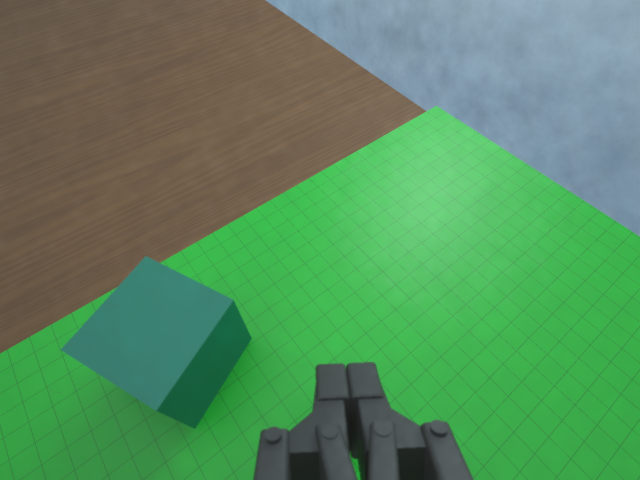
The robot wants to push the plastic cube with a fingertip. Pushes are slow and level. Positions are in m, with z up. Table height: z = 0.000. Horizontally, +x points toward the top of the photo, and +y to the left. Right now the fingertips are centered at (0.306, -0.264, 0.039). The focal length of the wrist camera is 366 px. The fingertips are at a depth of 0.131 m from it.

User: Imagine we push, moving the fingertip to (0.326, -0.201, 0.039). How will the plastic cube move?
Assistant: It slides along with almost no turn.

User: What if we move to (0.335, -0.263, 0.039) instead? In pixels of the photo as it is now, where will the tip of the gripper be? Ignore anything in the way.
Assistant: (340, 316)

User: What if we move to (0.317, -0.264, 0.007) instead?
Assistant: (341, 383)

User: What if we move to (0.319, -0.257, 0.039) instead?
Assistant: (327, 355)
